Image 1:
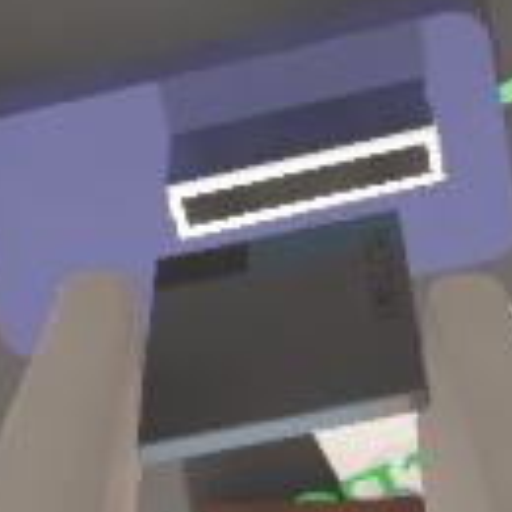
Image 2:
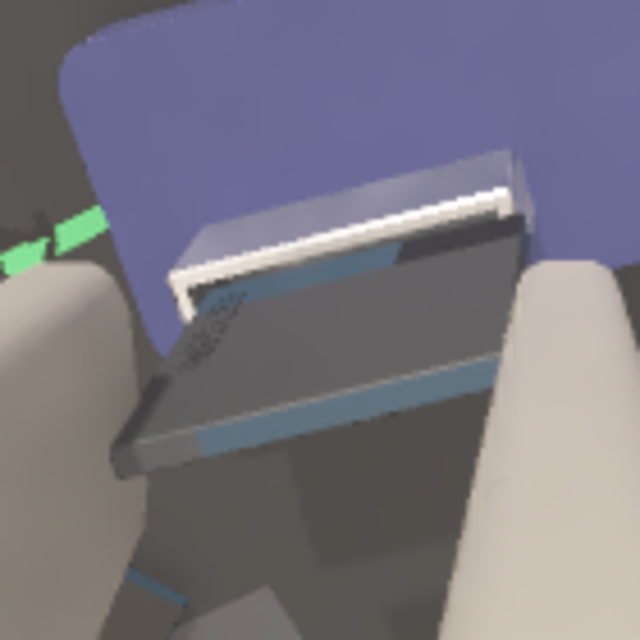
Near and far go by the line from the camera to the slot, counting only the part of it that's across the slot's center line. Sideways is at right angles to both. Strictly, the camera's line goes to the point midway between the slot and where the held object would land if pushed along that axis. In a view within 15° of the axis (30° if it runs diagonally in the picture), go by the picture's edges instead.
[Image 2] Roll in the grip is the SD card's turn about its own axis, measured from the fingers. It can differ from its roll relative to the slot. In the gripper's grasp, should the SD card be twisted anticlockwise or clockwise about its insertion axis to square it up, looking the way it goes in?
Clockwise
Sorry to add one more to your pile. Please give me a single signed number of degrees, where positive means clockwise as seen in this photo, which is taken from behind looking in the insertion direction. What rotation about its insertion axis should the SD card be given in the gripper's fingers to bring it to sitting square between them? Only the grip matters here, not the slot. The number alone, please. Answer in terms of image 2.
14
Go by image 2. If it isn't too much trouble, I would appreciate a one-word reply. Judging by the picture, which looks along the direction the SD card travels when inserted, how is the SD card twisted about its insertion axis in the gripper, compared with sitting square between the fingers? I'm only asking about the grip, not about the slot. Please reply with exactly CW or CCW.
CCW
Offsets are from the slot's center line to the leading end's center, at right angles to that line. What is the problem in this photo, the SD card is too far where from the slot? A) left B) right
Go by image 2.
B
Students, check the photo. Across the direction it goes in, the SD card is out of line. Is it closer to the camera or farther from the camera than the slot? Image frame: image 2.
Closer
